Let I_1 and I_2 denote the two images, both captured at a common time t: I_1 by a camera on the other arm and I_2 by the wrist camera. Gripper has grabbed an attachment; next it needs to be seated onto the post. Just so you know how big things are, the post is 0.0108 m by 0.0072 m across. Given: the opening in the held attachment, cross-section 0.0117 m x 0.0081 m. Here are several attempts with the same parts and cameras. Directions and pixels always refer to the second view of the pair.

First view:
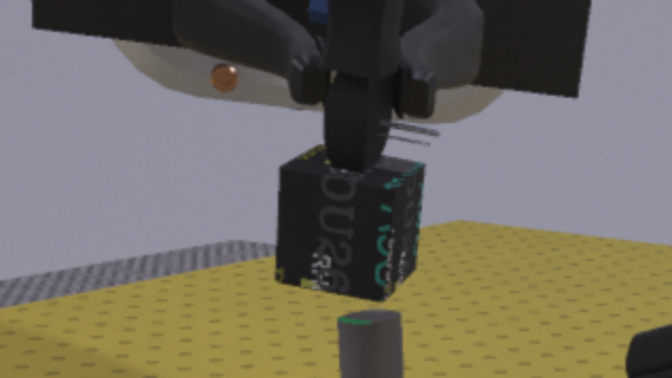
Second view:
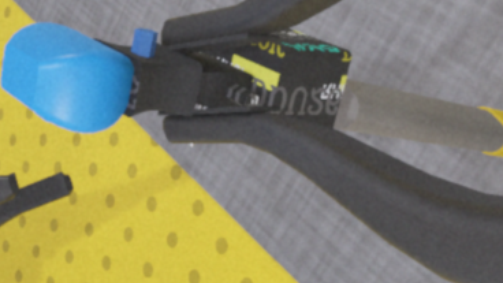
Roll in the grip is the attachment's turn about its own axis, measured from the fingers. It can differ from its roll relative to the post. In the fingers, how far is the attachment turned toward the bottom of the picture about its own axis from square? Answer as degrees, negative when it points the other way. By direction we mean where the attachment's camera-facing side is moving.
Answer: 21
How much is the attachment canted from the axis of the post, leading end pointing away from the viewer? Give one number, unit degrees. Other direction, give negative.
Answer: -5
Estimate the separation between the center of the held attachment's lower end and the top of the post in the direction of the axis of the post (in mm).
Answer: 6.5 mm

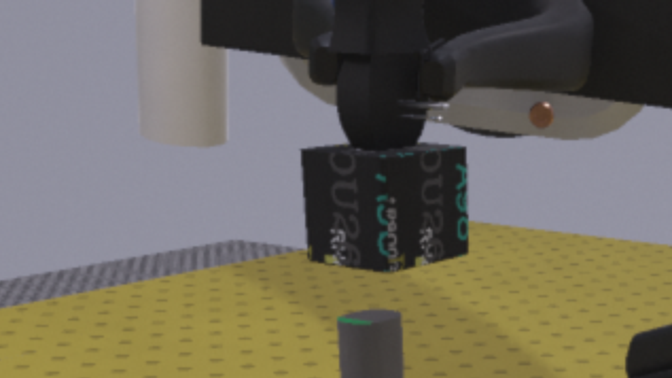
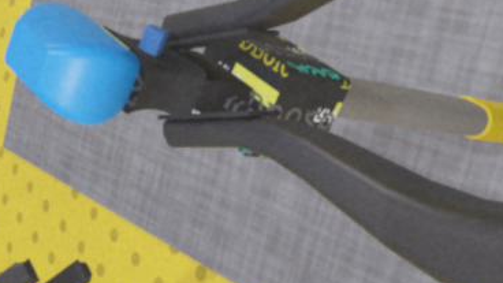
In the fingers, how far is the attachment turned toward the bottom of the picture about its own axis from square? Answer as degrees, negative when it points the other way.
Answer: 29
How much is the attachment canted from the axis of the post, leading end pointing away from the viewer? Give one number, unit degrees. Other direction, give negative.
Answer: 0
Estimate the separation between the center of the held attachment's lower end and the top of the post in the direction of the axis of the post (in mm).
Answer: 7.8 mm

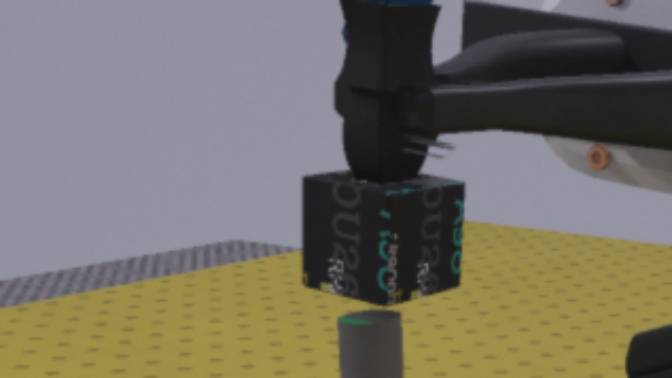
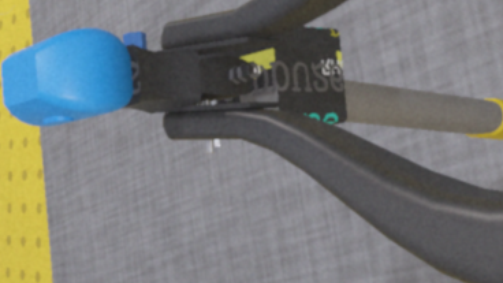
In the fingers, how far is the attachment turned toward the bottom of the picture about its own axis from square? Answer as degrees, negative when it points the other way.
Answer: -6
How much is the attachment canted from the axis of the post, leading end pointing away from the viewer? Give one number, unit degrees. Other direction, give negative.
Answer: 1
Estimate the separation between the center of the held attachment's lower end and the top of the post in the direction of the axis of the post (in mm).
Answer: 3.5 mm

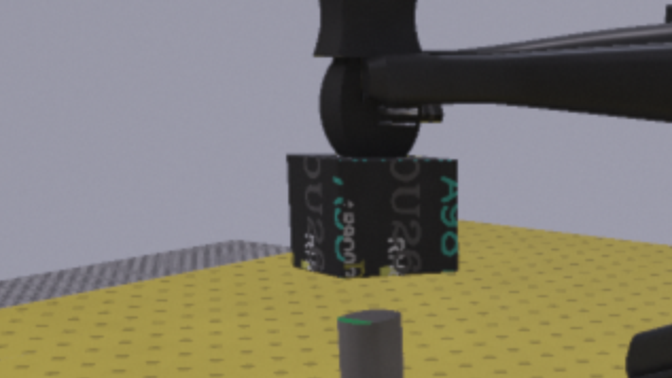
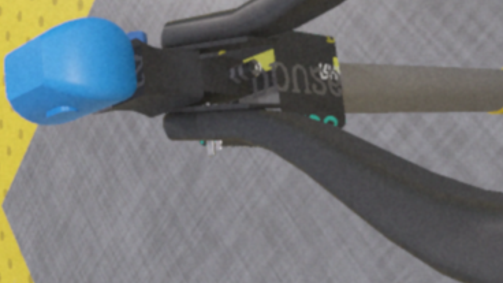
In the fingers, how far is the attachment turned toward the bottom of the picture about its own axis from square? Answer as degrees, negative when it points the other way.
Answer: -11
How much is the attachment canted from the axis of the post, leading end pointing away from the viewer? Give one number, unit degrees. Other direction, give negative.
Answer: 2
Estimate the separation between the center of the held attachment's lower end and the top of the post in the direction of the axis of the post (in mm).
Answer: 7.0 mm

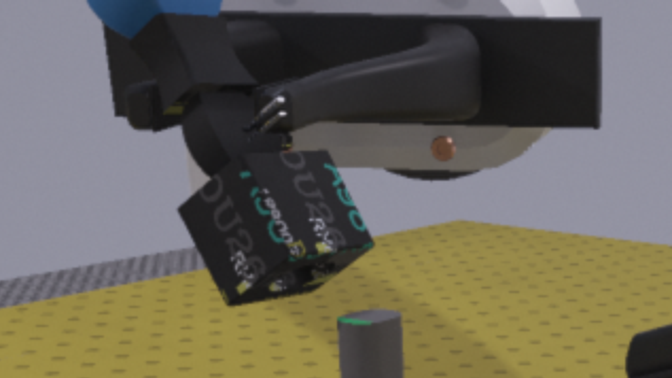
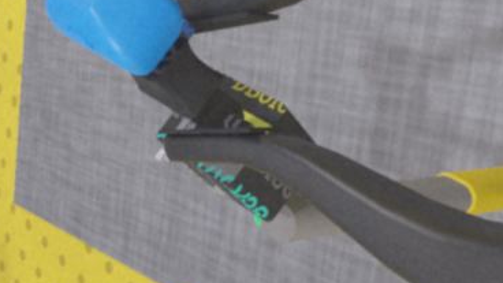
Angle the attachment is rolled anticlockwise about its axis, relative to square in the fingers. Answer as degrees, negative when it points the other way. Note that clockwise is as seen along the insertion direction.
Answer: -27
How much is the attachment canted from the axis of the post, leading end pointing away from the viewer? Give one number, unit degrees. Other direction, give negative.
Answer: 21
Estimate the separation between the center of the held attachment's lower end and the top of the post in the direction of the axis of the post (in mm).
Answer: 5.1 mm
